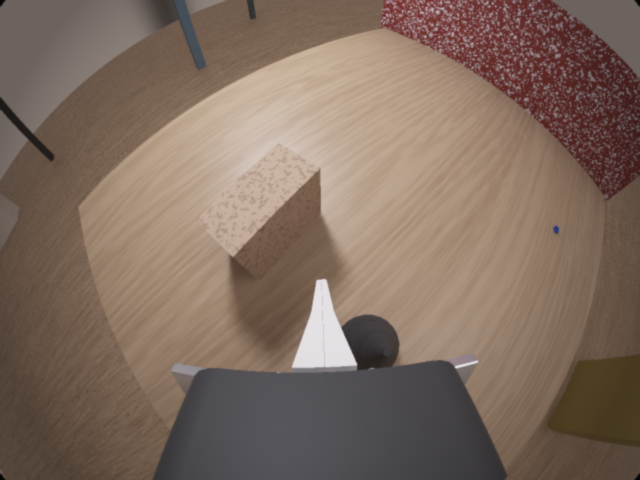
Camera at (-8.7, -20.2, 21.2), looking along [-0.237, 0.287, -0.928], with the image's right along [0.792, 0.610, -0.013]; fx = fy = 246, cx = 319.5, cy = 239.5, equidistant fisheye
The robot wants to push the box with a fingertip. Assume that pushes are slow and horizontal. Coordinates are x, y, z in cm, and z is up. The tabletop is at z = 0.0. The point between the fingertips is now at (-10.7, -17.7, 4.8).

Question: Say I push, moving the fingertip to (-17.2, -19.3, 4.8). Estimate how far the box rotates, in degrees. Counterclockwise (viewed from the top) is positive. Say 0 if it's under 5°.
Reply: -16

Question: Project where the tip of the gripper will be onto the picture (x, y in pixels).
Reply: (239, 248)
